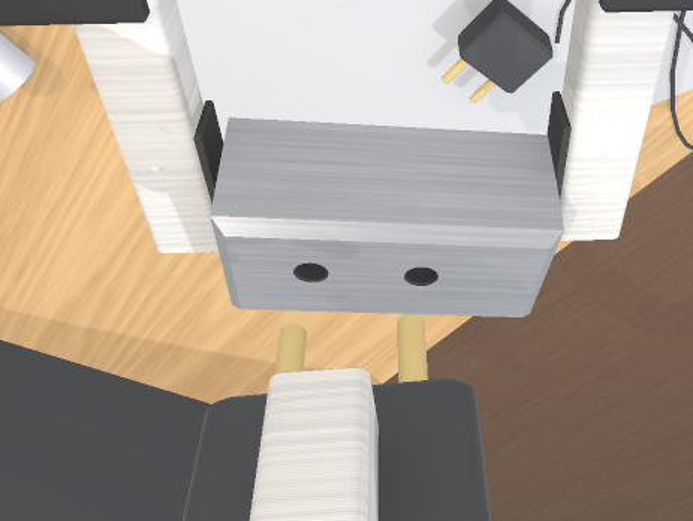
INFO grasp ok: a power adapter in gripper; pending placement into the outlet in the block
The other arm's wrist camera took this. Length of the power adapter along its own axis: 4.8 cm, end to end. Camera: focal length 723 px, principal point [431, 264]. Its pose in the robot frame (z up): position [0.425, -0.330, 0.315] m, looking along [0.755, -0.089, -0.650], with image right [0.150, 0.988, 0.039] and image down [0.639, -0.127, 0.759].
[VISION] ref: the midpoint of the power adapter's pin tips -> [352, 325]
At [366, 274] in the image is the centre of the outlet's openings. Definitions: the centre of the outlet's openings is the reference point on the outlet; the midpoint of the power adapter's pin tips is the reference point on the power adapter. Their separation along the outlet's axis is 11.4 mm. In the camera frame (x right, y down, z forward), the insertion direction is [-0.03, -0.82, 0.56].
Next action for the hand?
Swing the power adapter's back end 12.7 deg farther from the camera, pivoting on its tip. Roll it 9.4 deg clockwise, as seen from its back end. Shift the power adapter 2.1 mm right and 2.2 mm farther from the camera. Then slide it straight in.
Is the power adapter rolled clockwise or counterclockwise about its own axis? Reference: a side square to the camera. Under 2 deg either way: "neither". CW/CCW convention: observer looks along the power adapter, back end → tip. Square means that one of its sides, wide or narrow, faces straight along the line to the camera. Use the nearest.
counterclockwise
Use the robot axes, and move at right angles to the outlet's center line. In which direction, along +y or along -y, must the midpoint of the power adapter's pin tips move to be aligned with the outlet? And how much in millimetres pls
+y, 1.5 mm
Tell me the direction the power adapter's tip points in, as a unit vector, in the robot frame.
[0.11, -0.03, -0.99]
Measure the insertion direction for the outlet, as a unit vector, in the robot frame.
[-0.10, 0.03, -0.99]
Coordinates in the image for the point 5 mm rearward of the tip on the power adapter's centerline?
[351, 349]
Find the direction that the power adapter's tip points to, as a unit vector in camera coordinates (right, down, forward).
[-0.05, -0.68, 0.73]
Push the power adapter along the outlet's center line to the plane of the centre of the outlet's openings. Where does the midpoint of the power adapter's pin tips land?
[354, 267]
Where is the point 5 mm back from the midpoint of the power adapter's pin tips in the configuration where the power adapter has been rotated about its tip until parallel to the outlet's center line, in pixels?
[351, 353]
